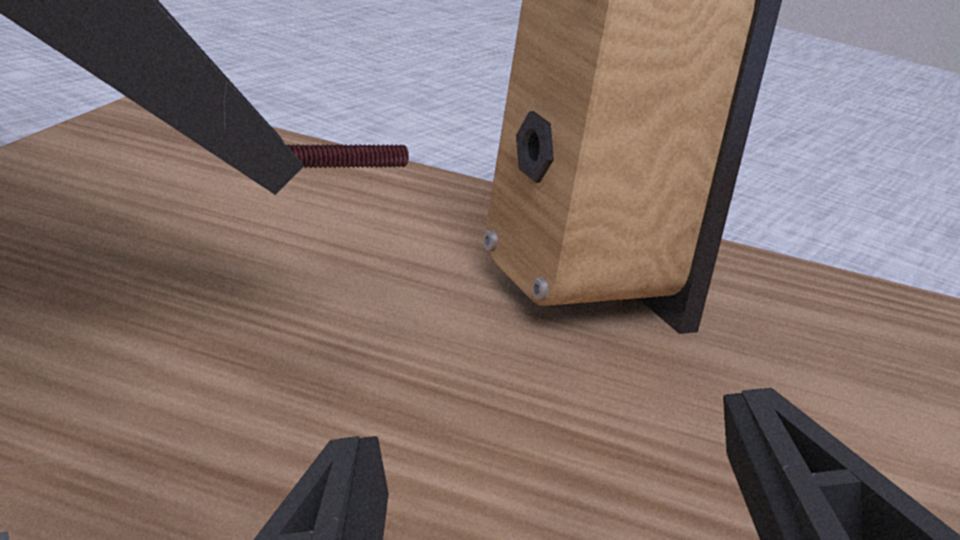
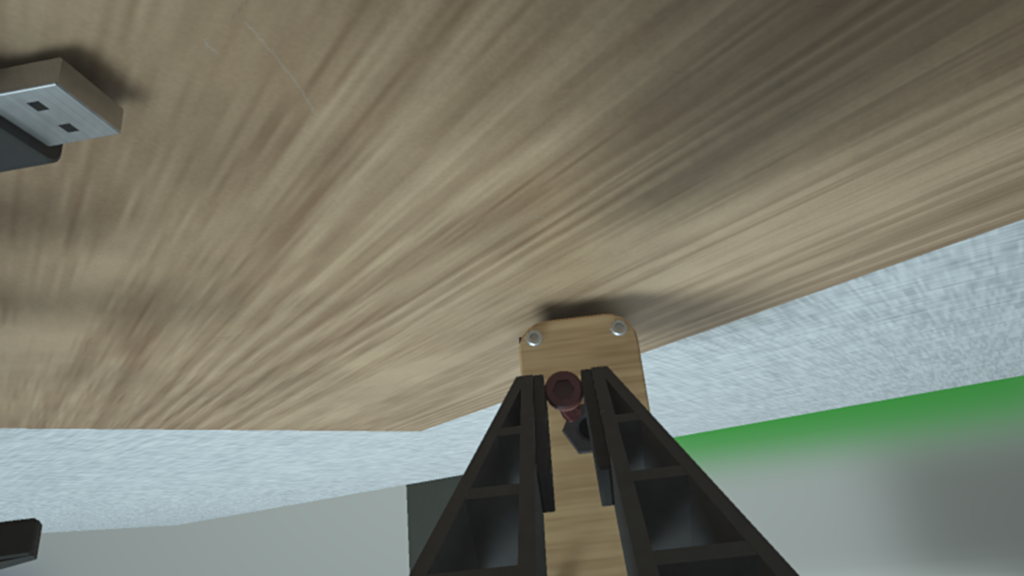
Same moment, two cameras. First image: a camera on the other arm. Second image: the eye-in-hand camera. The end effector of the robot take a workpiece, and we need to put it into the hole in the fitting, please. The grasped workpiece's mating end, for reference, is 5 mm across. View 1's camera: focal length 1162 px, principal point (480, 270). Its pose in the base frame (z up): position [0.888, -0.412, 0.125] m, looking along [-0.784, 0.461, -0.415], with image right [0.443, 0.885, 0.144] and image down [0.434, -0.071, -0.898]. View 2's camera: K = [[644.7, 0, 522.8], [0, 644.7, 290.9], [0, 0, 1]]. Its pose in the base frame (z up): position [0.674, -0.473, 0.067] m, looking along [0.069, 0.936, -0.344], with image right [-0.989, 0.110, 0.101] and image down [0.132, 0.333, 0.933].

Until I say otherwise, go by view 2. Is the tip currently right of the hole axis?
no

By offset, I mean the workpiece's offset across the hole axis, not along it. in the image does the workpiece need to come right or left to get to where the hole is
right

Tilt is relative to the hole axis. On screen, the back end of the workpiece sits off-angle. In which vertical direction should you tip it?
Up

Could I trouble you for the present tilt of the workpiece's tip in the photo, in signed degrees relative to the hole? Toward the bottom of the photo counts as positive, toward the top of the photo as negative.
-1.8°

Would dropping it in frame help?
No

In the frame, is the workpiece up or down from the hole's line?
It's down from the line in the frame.

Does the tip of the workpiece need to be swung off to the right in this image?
No.

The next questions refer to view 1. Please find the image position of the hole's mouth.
(530, 146)

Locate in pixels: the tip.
(404, 155)

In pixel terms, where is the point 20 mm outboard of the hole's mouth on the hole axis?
(451, 148)

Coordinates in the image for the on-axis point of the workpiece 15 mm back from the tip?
(338, 156)

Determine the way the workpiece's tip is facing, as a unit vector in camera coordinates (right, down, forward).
[0.88, -0.05, 0.48]

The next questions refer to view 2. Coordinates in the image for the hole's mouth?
(589, 427)

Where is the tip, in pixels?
(571, 412)

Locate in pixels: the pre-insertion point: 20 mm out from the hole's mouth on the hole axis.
(590, 416)

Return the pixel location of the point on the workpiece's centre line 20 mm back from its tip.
(567, 400)

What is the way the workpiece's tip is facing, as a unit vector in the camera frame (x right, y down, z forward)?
[0.12, 0.31, 0.94]

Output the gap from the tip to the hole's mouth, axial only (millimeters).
33.2 mm

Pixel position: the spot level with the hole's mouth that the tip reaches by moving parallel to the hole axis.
(572, 430)

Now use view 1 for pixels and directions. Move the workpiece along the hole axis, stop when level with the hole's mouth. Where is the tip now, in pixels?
(541, 153)

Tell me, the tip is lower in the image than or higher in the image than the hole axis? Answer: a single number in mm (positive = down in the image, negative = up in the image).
1.5
